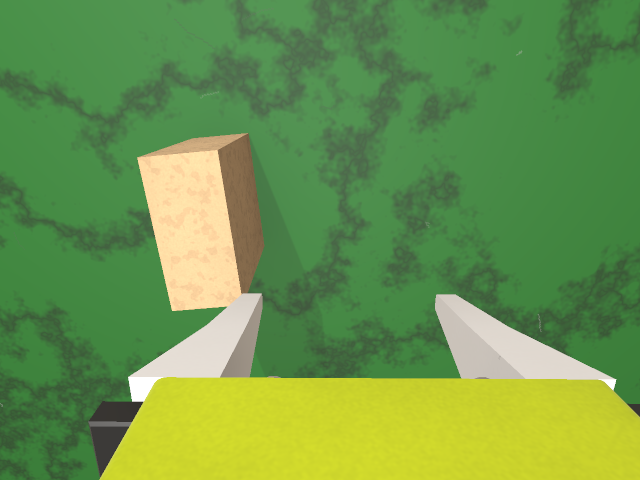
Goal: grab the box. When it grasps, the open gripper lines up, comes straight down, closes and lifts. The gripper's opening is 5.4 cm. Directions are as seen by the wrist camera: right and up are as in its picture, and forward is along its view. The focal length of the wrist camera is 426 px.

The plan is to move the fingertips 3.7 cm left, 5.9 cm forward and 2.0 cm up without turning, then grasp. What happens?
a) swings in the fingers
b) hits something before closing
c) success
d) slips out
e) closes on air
b

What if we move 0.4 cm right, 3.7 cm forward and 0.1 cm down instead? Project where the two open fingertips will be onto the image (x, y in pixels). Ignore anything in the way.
(283, 289) and (419, 290)

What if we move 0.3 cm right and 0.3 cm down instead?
(272, 309) and (445, 310)
